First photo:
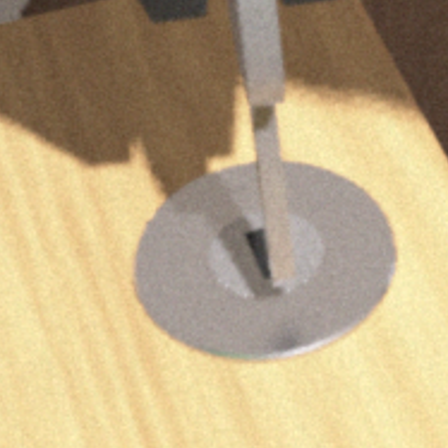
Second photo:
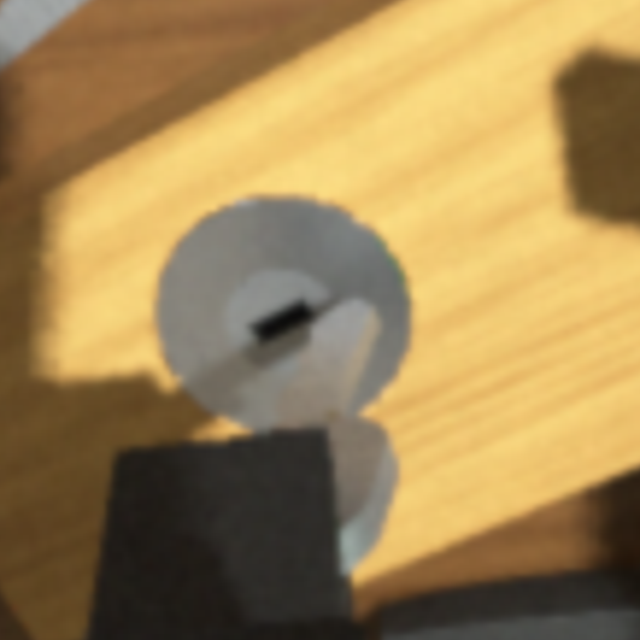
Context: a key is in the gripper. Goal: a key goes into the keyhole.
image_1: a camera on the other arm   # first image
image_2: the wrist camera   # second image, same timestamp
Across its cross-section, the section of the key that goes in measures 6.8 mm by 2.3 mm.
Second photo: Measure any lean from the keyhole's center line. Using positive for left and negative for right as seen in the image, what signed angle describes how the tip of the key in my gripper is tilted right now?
-8°
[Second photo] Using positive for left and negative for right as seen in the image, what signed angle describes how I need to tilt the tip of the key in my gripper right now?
8°
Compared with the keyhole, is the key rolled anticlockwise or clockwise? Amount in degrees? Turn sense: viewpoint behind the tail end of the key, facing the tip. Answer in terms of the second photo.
clockwise, 10 degrees
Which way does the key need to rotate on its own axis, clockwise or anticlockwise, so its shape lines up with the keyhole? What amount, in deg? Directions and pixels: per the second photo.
anticlockwise, 10 degrees
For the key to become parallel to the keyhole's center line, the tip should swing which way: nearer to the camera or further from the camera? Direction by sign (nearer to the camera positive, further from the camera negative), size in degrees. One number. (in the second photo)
-5
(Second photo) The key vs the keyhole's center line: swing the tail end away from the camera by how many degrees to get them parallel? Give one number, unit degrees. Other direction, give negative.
-5
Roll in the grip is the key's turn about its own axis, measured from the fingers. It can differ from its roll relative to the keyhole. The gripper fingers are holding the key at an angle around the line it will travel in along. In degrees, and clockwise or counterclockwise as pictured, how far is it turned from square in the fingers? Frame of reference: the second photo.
14 degrees, counterclockwise
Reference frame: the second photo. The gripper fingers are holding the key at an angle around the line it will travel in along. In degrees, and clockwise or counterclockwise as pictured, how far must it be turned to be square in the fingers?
14 degrees, clockwise
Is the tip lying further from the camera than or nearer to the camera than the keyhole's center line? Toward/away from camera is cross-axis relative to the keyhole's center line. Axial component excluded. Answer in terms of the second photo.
nearer
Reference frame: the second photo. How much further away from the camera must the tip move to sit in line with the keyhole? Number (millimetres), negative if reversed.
5.0
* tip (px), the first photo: (282, 279)
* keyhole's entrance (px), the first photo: (266, 252)
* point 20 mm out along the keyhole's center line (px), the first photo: (253, 134)
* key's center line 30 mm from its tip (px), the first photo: (256, 57)
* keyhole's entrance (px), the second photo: (281, 321)
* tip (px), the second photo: (352, 311)
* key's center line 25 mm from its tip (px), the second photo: (300, 424)
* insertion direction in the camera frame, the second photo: [0.12, -0.32, 0.94]
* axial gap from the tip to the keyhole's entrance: 5.8 mm
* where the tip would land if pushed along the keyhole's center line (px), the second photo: (354, 292)
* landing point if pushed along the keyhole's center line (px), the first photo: (286, 311)
